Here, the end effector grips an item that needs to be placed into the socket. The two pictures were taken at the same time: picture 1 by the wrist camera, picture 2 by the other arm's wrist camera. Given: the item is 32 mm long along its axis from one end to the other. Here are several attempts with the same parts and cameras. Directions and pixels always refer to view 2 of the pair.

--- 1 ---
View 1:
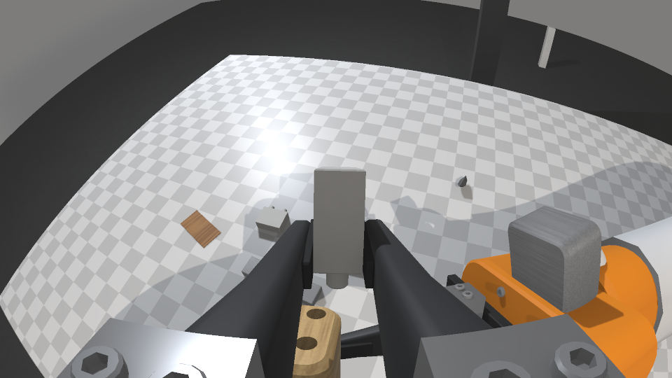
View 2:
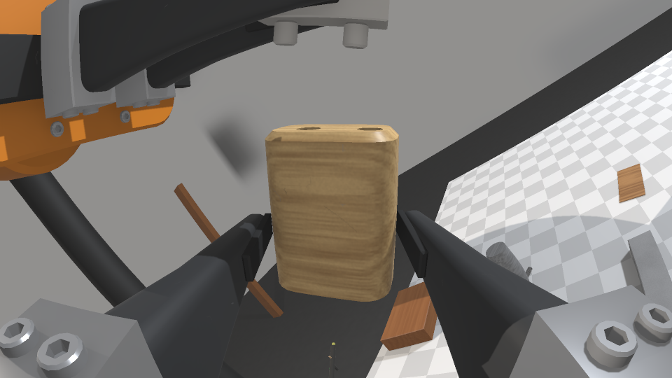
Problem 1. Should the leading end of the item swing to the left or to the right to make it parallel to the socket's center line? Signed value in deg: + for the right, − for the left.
6
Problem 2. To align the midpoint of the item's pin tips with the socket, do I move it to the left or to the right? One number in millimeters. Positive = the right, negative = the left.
4.5
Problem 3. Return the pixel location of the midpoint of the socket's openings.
[338, 128]

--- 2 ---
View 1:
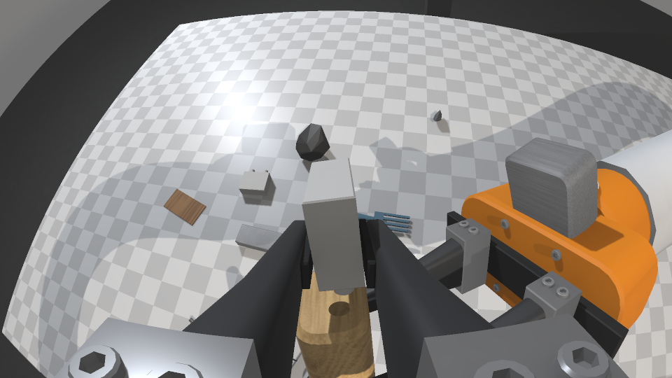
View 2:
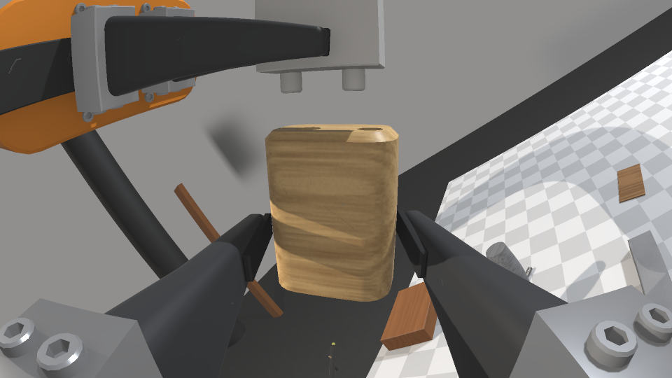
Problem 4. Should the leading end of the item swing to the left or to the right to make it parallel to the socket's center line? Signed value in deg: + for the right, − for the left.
0
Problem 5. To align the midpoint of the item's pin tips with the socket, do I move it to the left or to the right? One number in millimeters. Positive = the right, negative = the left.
4.2
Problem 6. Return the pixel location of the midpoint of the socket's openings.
[338, 128]

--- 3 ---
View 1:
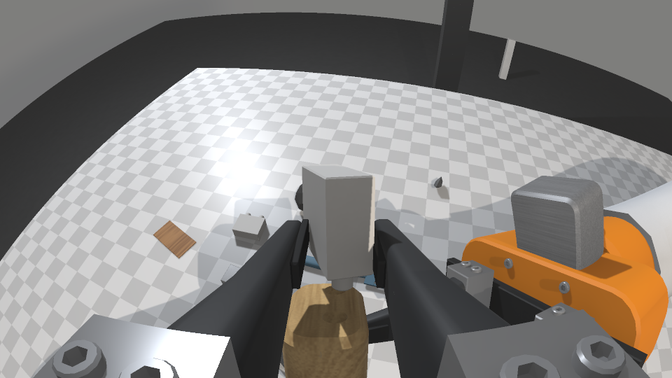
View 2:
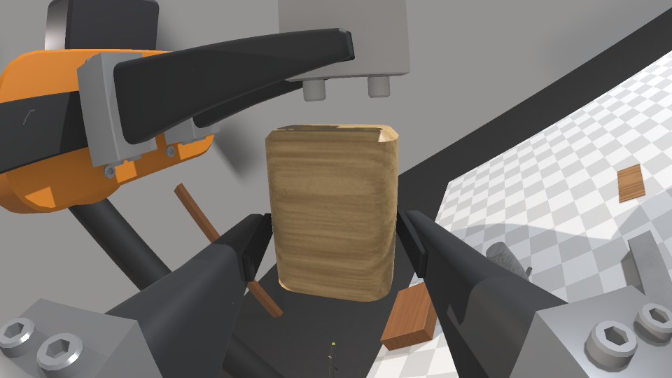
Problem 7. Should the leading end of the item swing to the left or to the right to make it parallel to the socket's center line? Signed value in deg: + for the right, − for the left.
-2
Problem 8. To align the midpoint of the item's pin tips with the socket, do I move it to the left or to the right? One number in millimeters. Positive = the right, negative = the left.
-2.6
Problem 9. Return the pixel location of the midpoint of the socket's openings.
[338, 128]
